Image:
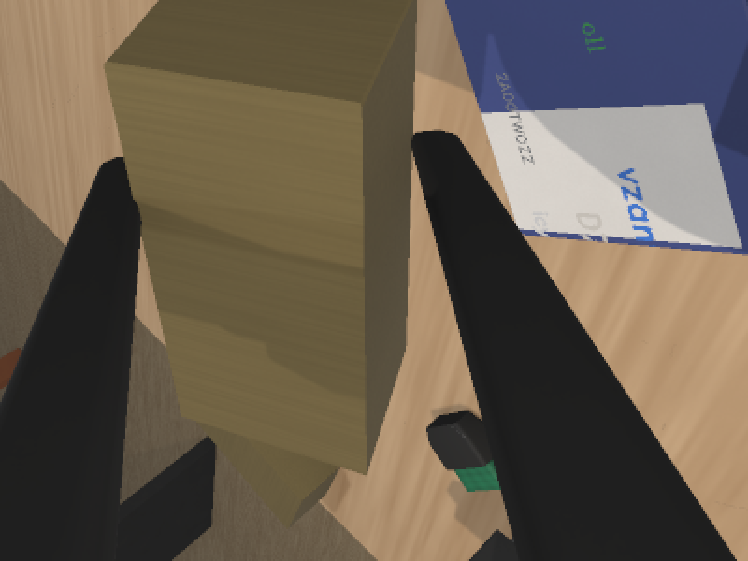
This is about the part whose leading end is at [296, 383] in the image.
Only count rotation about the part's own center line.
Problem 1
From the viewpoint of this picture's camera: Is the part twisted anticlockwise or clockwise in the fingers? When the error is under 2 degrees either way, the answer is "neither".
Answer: Clockwise
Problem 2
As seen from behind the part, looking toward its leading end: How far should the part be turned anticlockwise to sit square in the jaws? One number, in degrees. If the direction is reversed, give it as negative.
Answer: +23.4
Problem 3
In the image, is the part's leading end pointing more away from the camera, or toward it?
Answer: Away
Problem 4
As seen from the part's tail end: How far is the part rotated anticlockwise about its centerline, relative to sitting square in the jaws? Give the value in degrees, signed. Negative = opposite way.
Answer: -23.4
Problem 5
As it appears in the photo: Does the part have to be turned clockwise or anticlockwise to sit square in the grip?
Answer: Anticlockwise
